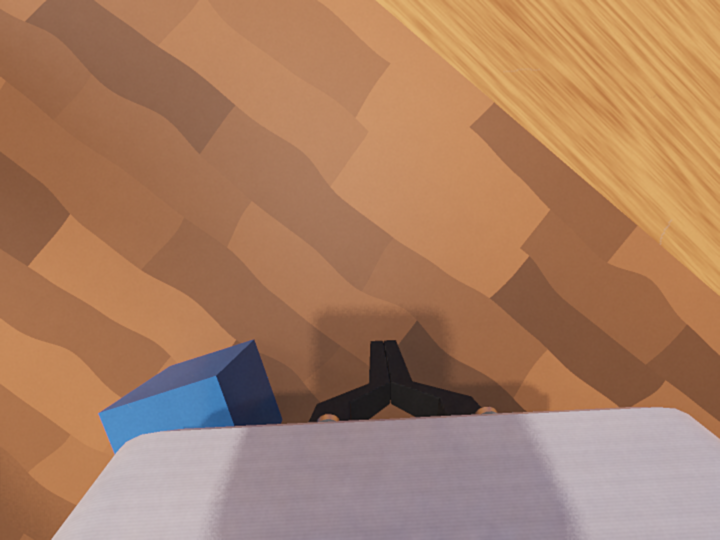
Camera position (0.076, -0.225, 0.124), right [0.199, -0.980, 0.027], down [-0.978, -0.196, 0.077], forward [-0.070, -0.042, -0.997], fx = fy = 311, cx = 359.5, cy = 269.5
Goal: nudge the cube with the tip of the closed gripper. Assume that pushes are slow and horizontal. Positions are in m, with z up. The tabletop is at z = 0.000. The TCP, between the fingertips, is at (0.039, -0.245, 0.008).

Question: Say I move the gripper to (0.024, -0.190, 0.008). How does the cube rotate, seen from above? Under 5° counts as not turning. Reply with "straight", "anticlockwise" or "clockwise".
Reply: anticlockwise
